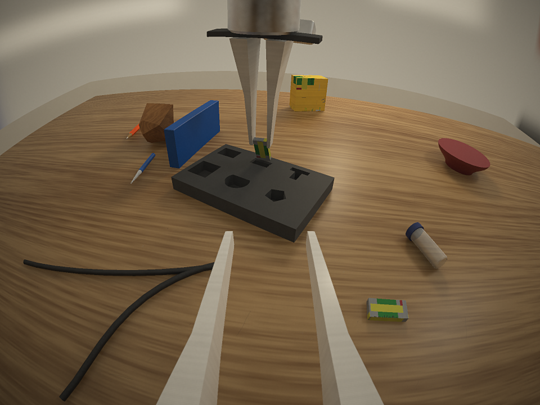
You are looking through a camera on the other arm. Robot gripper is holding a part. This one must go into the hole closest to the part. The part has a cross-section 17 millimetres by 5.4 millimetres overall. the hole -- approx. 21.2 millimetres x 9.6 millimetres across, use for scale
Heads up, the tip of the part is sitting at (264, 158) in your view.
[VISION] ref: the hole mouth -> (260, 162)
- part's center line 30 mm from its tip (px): (260, 141)
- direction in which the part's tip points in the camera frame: [0.12, 0.55, 0.83]
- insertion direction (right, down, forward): [-0.04, 0.79, 0.61]
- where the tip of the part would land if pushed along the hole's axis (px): (264, 160)
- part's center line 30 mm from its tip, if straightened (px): (264, 136)
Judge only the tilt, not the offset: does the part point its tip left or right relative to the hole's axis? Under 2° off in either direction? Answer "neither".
right
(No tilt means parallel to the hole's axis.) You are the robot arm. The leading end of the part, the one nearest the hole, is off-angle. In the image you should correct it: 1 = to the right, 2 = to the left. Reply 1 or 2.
2
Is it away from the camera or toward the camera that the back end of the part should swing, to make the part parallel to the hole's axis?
away
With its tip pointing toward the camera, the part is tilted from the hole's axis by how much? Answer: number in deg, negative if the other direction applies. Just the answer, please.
-19
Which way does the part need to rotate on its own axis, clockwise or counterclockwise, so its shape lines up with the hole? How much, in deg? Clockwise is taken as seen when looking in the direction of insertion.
Can't tell exactly from this view: probably between 19° clockwise and 15° counterclockwise. I'd look again from closer, or from another side.
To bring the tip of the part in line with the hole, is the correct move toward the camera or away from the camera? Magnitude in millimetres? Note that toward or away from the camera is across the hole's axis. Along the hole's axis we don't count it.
Unclear from this view: probably between 13.0 mm toward and 2.0 mm toward. I'd look again from closer, or from another side.
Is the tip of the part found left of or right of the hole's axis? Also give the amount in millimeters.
right, 4.0 mm
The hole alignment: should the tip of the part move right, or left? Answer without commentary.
left
